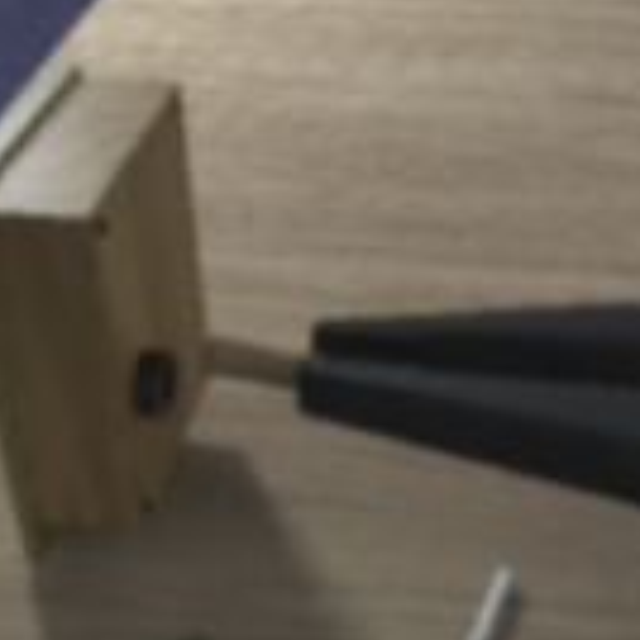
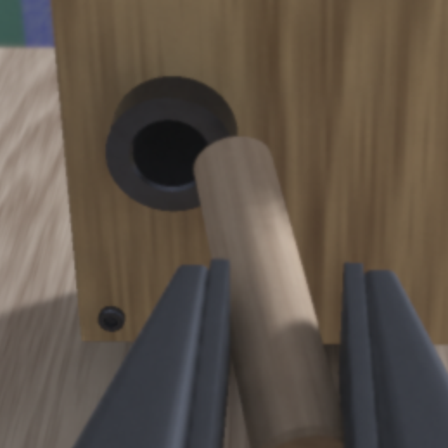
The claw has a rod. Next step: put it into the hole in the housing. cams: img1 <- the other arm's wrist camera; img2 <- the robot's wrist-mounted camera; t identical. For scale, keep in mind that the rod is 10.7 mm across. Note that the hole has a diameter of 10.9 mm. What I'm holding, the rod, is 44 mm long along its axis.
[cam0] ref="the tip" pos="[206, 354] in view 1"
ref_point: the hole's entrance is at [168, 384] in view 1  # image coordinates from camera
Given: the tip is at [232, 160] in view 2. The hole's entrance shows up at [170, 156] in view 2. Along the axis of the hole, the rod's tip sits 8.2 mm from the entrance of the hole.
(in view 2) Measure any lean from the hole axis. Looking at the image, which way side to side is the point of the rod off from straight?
Left
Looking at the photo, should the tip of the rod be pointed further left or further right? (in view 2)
It should be pointed further right.
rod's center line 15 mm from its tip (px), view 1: [262, 364]
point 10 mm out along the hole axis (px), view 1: [205, 388]
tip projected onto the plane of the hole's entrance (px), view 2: [235, 131]
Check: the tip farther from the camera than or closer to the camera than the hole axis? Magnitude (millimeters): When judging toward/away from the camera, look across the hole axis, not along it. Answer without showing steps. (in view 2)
6 mm closer
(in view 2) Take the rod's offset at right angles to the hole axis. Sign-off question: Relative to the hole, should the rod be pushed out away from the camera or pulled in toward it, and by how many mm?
Out away from the camera, 6 mm
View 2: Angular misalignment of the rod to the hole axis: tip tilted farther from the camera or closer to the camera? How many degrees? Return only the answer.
14° closer
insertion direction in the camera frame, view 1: [-0.99, -0.10, 0.14]
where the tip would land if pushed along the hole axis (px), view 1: [176, 351]
